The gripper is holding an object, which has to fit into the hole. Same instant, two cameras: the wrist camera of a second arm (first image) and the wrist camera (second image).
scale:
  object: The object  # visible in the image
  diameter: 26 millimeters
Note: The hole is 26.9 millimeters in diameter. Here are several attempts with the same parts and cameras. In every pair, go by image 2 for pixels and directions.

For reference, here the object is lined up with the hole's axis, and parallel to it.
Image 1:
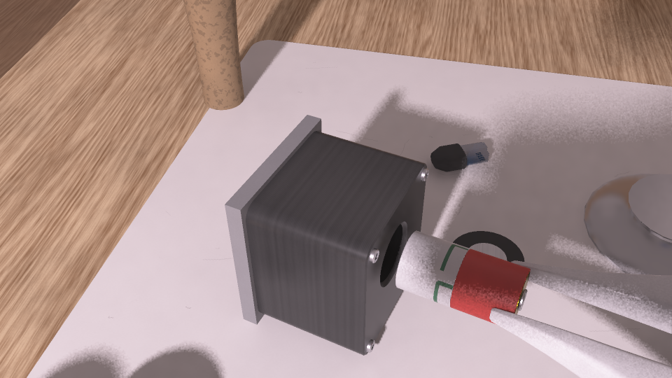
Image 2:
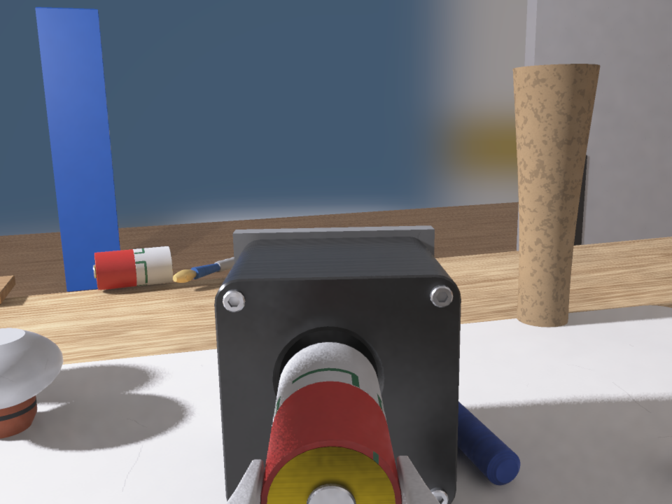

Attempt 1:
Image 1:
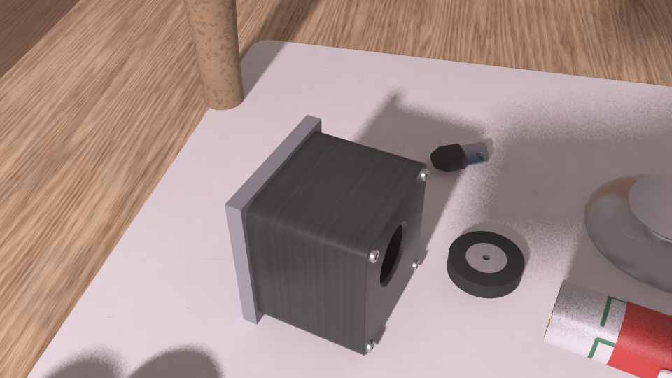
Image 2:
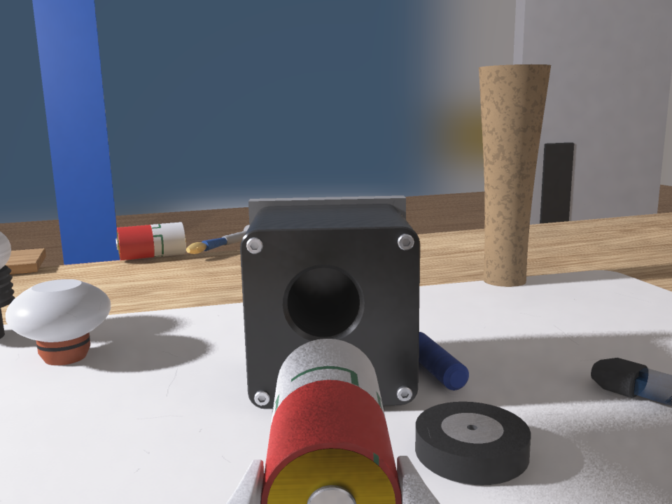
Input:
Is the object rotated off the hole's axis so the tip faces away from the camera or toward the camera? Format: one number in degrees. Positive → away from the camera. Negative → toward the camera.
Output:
0
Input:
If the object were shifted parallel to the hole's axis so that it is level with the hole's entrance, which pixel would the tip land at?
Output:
[324, 303]
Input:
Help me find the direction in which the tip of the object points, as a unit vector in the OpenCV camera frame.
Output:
[-0.03, -0.23, 0.97]

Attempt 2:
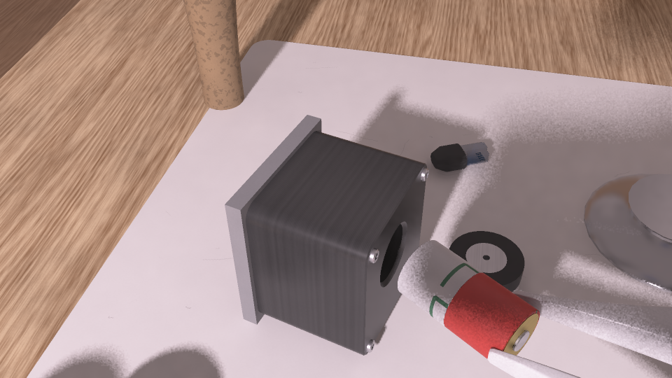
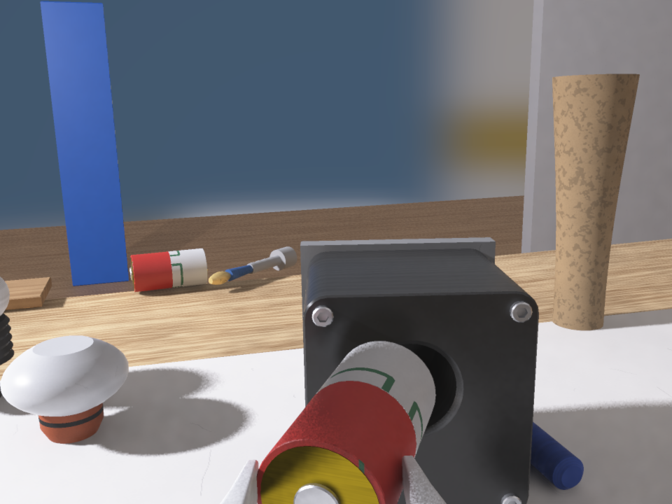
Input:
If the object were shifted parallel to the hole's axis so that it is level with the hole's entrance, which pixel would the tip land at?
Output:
[380, 366]
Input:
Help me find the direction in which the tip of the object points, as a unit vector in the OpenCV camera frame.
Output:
[0.32, -0.22, 0.92]
